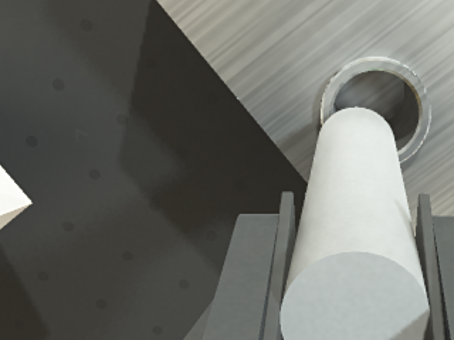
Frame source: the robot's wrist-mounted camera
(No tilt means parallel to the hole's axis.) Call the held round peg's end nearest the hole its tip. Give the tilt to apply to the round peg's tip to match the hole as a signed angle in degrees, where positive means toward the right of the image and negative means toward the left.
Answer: -2°
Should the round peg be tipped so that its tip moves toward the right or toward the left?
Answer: Its tip should move toward the left.
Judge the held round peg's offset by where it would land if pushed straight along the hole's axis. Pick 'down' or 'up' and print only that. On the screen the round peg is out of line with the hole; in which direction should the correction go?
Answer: up
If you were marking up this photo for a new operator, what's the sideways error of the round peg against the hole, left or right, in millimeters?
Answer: Left, 4.3 mm
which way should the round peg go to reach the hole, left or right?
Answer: right
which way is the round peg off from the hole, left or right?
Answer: left
